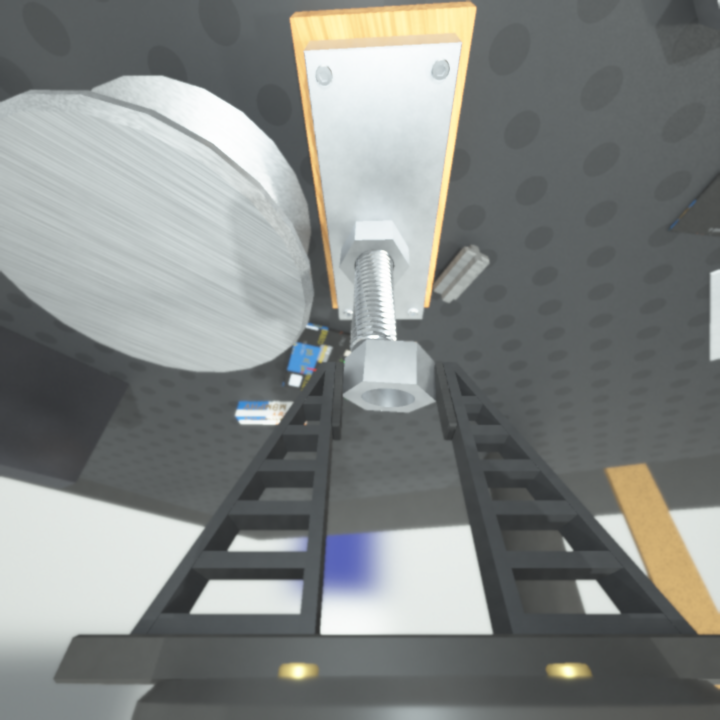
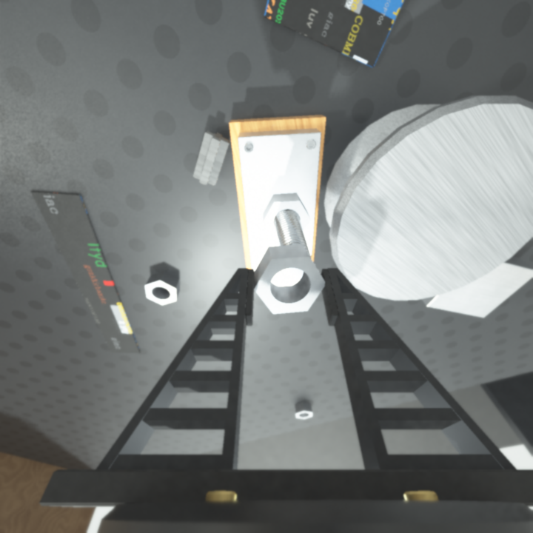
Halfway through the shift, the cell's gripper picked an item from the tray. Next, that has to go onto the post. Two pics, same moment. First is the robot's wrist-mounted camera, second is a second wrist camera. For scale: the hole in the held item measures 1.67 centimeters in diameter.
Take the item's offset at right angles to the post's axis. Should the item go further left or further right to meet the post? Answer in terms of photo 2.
right

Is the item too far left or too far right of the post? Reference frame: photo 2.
left

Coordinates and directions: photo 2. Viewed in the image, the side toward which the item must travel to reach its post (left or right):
Right

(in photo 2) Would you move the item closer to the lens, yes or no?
No

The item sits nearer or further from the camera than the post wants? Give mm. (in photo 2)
Nearer, 1.2 mm.

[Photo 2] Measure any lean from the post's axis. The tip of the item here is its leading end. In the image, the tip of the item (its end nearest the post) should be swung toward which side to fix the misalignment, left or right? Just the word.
right

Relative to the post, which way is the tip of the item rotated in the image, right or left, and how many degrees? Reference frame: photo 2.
Left, 4.9 degrees

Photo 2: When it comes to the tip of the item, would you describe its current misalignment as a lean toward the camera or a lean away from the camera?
Away
